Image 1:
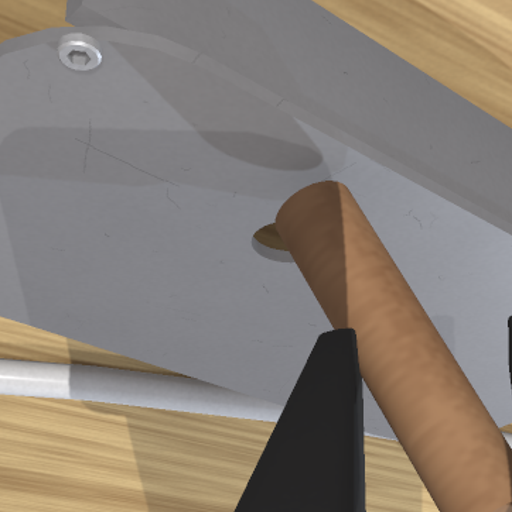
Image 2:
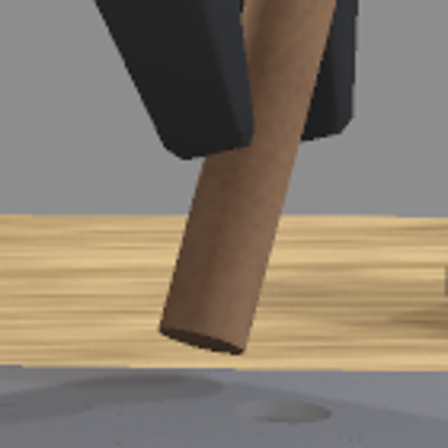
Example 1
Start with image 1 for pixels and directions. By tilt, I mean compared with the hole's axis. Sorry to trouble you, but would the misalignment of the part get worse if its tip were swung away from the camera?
Yes
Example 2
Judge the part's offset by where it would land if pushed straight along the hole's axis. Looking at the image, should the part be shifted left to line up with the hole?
Yes
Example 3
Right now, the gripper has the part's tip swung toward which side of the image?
Left
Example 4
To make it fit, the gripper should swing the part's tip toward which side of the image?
Right
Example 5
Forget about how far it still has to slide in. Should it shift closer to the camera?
No
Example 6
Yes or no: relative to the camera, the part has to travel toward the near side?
No
